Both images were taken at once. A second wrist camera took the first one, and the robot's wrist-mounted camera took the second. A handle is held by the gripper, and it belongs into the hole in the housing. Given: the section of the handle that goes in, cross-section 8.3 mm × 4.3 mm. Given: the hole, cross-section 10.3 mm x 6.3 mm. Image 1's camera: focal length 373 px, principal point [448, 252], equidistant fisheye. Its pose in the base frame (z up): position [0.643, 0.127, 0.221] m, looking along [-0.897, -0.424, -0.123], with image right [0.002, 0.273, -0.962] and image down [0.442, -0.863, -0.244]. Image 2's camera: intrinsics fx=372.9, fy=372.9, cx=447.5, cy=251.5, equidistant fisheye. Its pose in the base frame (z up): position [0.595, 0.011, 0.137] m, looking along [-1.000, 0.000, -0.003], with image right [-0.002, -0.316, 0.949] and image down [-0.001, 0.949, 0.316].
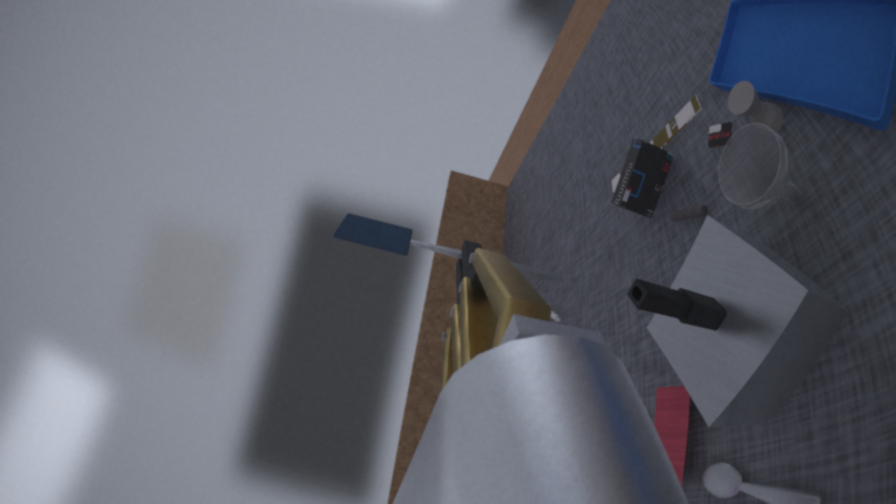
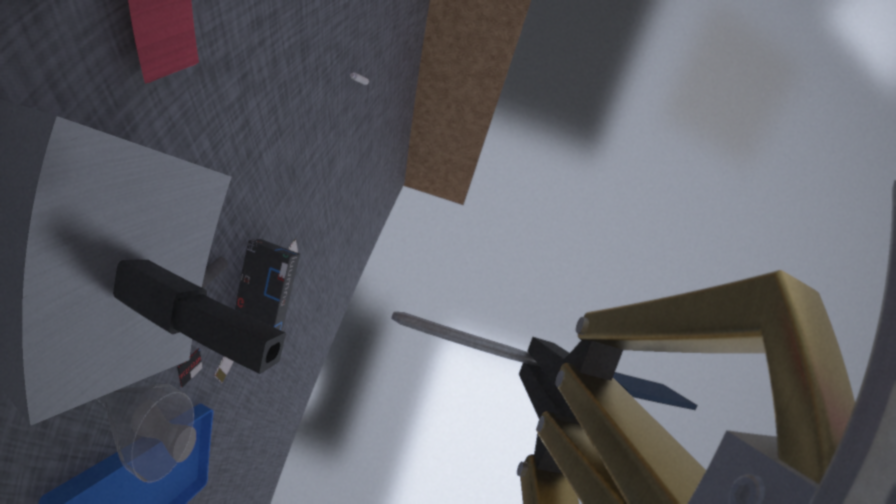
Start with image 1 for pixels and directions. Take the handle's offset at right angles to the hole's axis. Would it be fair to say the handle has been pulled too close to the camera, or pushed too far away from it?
pushed

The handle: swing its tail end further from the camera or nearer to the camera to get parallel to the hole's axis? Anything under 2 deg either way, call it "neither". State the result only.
neither

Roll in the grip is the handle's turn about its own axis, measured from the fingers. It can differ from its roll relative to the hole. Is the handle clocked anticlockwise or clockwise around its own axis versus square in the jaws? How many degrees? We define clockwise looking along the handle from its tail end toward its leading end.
0 deg
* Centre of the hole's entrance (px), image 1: [636, 293]
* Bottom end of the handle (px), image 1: [561, 280]
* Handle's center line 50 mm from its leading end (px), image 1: [483, 260]
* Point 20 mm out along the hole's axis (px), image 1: [607, 285]
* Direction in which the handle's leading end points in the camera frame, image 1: [0.96, 0.24, 0.12]
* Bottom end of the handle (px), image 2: [392, 314]
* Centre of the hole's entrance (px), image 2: [273, 352]
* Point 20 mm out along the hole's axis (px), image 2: [329, 376]
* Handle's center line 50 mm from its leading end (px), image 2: [517, 354]
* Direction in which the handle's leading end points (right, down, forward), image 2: [-0.95, -0.32, 0.00]
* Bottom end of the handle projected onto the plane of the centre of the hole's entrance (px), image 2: [320, 288]
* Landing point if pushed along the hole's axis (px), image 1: [602, 290]
